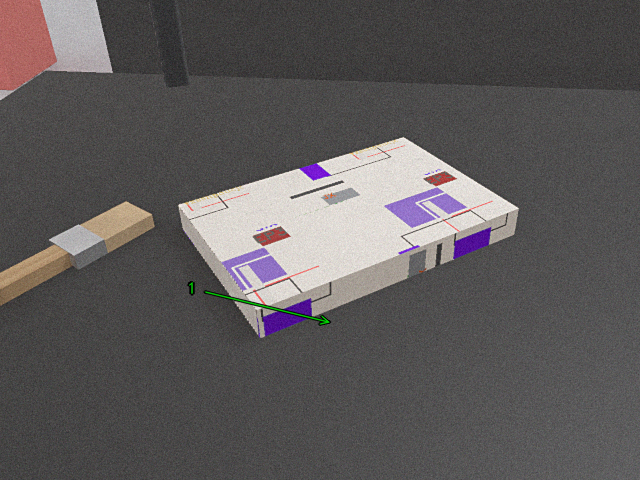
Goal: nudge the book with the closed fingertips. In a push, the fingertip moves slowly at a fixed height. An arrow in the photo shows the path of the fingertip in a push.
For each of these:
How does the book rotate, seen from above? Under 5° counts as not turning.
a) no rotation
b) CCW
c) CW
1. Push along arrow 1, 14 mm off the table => b
